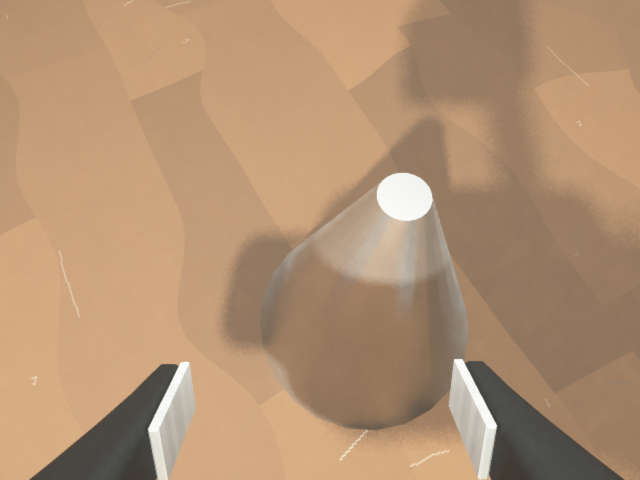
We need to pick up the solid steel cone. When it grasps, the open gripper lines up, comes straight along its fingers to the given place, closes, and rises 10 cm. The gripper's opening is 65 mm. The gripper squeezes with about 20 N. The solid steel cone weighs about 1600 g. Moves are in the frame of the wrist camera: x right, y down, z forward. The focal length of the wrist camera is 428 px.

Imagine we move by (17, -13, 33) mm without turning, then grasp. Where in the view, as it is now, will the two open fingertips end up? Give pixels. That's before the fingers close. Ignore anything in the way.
(274, 311) and (472, 309)

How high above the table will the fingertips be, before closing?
34 mm

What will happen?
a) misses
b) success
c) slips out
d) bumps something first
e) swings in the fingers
c

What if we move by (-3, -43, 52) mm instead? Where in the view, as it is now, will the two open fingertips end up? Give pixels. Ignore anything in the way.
(226, 223) and (401, 222)

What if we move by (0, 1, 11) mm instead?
(205, 373) and (438, 371)

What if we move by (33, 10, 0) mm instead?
(324, 425) and (582, 423)

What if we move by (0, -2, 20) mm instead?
(213, 355) and (430, 353)
